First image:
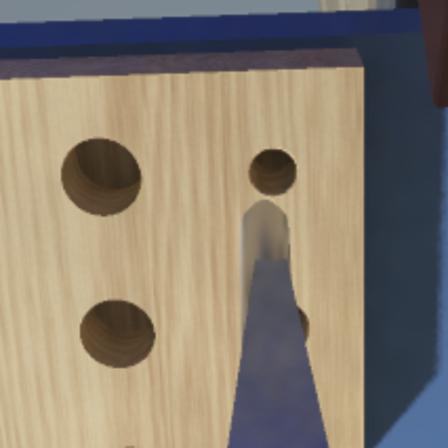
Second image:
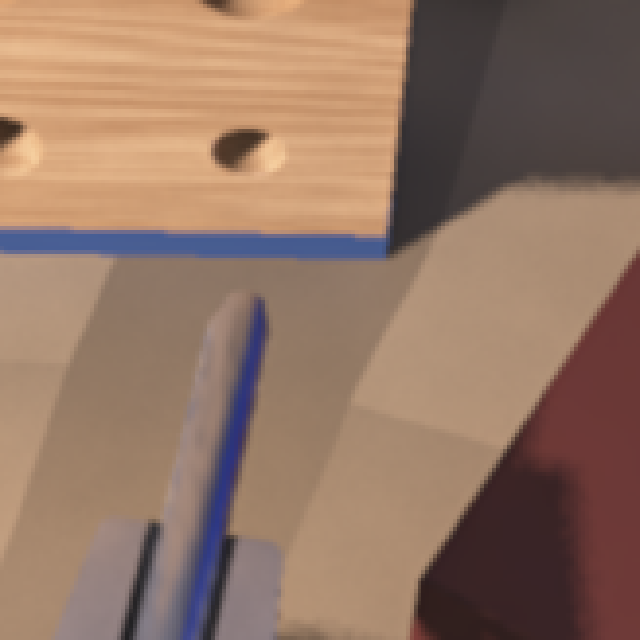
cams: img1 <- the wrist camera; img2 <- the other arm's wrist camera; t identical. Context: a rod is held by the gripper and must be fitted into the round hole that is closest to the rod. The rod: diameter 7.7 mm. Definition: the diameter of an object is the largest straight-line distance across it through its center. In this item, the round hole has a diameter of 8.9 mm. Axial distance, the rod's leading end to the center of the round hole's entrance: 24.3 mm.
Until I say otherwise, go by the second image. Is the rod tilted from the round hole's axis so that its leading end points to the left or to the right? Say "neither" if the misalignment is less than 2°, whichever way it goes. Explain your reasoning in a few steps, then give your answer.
Leading end at [247, 301]
30 mm back along its center line: [197, 516]
If it were straight, that would be at [243, 518]
The difference has a component of 45.8 px to the left
At about 8.9 px/mm, that's 45.8 / 8.9 = 5.1 mm
Its back end leans asin(5.1 / 30) = 10° that way, so its leading end points to the right
=> right

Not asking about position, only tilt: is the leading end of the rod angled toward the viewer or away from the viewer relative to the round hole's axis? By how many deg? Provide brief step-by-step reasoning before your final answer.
If it were straight, the rod would be seen about 55° from end-on
It's seen about 56° from end-on
Its back end leans 56 - 55 = 1° away from the viewer, so its leading end points toward the viewer
=> 1° toward

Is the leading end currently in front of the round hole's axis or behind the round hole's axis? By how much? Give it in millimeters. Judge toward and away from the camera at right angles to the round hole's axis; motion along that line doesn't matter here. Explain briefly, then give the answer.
The second image: leading end at [247, 301], round hole at [248, 152]
The first image: leading end at [264, 211], round hole at [273, 171]
Let g be the gap along the axis, d the offset away from the second image's camera, and s the offset to the right in the second image
s ≈ 0.3 mm
In the second image it looks 17.8 mm out along the axis: 0.77 g + 0.63 d = 17.8
In the first image it looks -1.6 mm across the axis (right is positive): 1.0 d - 0.01 s = -1.6
Solving: g = 24.4 mm, d = -1.6 mm
=> 1.6 mm in front
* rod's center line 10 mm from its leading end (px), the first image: [265, 240]
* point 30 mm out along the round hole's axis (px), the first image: [274, 223]
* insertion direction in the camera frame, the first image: [0.00, -0.42, 0.91]
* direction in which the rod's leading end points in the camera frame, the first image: [-0.02, -0.57, 0.82]
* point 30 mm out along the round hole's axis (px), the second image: [244, 347]
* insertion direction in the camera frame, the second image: [-0.02, -0.84, 0.54]
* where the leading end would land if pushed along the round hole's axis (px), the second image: [250, 144]
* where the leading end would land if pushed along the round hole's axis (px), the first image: [264, 170]
